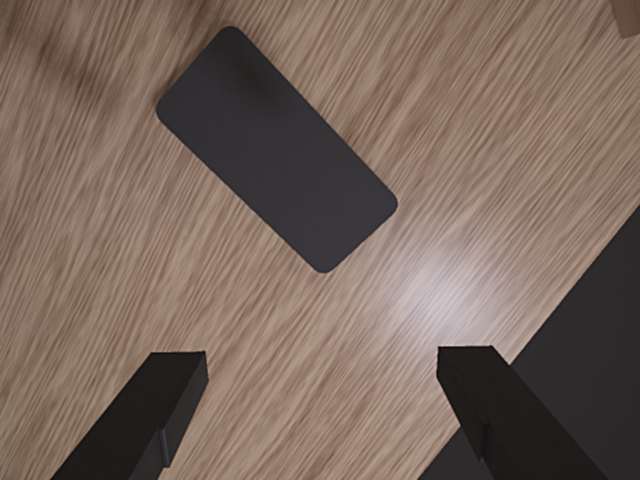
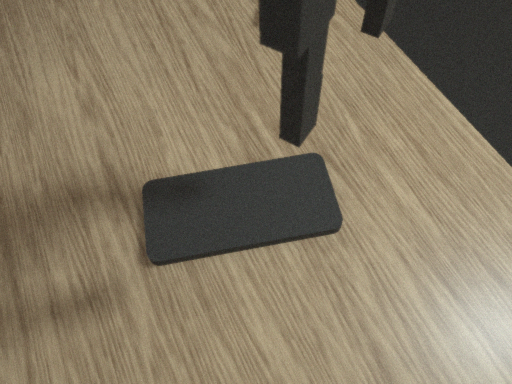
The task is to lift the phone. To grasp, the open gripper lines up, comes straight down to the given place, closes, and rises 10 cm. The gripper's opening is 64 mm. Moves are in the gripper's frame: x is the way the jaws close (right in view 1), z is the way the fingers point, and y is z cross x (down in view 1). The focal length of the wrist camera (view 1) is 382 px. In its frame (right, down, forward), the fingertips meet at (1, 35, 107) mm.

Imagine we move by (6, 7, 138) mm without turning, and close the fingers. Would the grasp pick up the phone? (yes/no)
no

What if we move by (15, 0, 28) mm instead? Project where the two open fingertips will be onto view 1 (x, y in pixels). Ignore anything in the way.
(273, 319) and (455, 315)

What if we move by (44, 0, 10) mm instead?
(361, 344) and (571, 340)

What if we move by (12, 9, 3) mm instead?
(254, 387) and (473, 383)

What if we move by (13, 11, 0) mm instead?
(257, 400) and (480, 395)

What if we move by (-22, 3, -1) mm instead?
(128, 378) and (356, 374)

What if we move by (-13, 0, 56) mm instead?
(213, 291) and (365, 288)

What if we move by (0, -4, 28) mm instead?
(229, 310) and (412, 306)

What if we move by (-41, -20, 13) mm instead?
(77, 286) and (290, 282)
